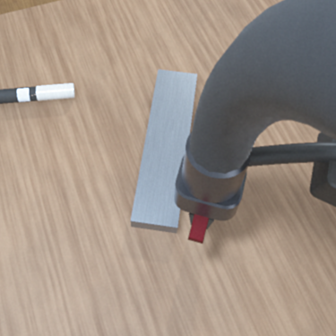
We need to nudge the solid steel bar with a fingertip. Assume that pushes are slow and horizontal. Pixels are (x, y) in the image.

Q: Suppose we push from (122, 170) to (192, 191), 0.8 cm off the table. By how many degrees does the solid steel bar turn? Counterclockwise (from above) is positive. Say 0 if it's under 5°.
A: 35
